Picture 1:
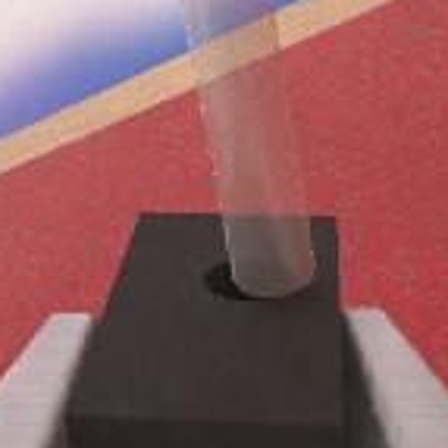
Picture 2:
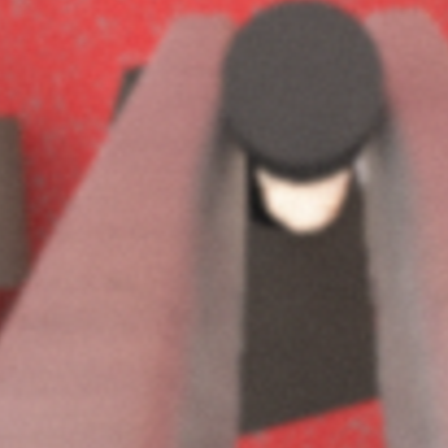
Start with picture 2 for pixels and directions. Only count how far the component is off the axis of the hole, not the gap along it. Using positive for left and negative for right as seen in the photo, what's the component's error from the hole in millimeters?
-3 mm
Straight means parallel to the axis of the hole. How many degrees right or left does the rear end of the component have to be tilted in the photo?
9° right.
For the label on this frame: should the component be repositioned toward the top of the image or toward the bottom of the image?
Top
